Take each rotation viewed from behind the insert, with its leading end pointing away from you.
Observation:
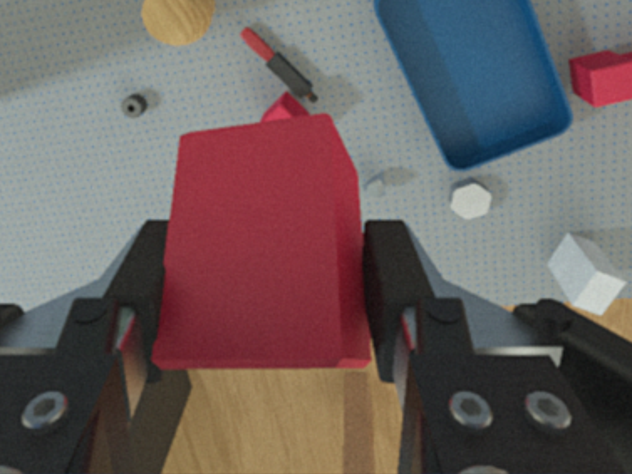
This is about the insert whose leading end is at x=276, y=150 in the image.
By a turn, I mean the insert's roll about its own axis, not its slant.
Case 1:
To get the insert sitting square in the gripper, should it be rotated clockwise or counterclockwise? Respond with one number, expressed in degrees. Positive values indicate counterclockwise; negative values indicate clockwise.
-16

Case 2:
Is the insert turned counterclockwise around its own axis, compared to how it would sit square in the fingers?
Yes
